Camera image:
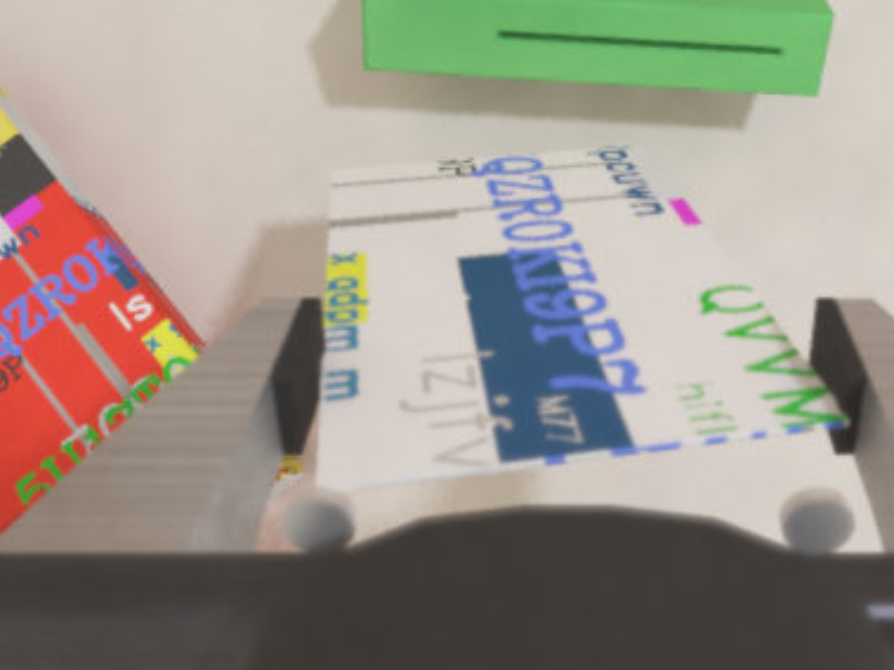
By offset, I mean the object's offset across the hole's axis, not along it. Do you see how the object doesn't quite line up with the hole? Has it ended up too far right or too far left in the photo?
It's ended up too far left.
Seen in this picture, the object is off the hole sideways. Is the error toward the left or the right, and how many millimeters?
Toward the left, 27 mm
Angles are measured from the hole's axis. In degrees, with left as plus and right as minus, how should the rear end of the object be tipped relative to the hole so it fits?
+11°
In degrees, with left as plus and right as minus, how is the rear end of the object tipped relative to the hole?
-11°
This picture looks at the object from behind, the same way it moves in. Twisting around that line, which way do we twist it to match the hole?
Clockwise.
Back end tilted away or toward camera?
toward
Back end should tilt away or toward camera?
away
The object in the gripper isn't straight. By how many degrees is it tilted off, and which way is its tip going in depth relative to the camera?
10°, tip away from the camera
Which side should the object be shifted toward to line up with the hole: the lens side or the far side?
the lens side
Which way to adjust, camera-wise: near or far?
Near.
